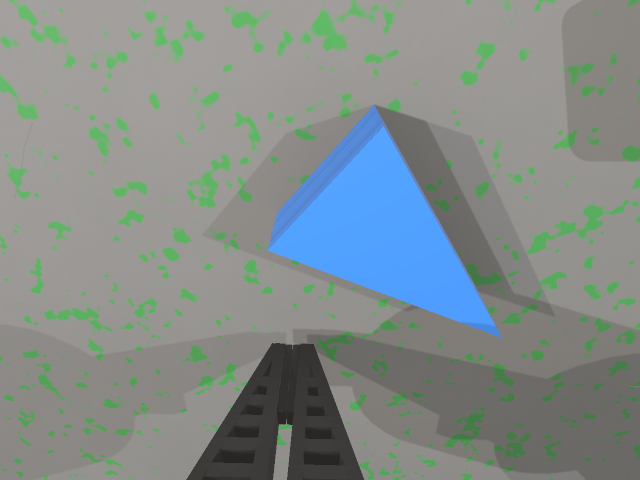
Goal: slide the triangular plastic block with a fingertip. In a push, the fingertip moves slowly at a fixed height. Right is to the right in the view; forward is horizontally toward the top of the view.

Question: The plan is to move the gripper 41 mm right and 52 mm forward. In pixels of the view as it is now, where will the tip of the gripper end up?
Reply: [446, 200]

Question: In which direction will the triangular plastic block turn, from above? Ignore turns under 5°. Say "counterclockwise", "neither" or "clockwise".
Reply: counterclockwise
